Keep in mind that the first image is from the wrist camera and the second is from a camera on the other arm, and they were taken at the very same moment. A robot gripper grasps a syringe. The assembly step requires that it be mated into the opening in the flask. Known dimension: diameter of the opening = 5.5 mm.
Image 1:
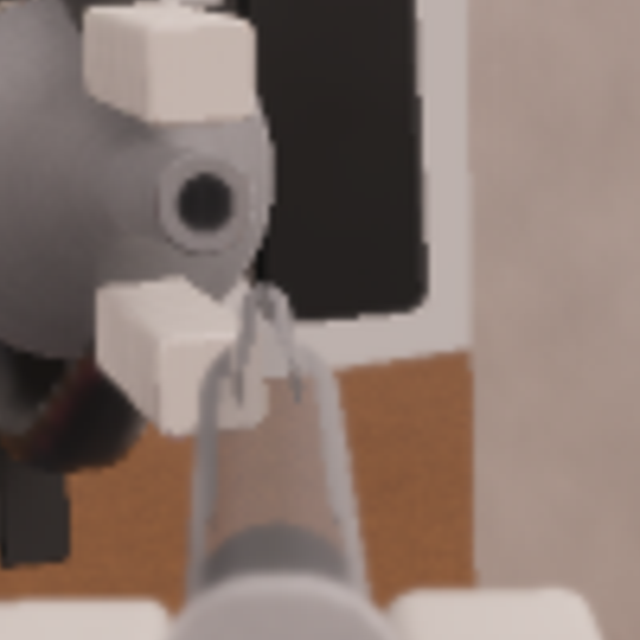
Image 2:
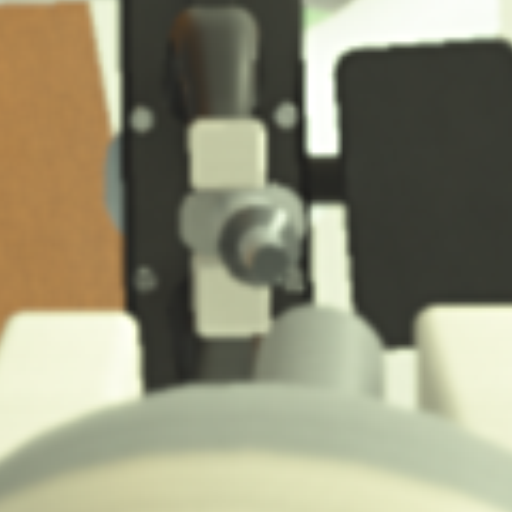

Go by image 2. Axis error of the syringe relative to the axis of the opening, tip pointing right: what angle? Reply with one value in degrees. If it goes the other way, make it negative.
5
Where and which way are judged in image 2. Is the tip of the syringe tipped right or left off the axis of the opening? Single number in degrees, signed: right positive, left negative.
5
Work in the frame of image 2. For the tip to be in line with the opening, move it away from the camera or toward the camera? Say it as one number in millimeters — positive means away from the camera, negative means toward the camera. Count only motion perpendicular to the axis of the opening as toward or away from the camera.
-4
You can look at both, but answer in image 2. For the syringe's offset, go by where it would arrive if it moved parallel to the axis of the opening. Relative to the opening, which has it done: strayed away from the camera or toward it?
away
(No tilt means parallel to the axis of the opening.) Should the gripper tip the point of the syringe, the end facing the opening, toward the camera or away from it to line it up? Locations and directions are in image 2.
Away from it
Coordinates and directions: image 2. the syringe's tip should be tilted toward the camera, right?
no
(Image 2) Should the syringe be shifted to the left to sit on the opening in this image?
No
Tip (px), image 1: (264, 308)
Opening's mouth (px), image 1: (205, 203)
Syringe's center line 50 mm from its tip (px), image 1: (276, 595)
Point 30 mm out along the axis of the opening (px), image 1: (319, 232)
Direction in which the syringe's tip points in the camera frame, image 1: [0.05, -0.18, 0.98]
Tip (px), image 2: (270, 263)
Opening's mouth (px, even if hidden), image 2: (321, 361)
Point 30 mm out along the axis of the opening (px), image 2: (333, 215)
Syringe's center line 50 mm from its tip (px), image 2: (247, 229)
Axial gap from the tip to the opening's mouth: 26 mm
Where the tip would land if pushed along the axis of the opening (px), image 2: (244, 398)
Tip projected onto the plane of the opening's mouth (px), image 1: (174, 272)
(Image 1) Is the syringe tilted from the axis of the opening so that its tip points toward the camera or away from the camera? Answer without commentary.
Away
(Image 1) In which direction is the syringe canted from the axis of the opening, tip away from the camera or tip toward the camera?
Away
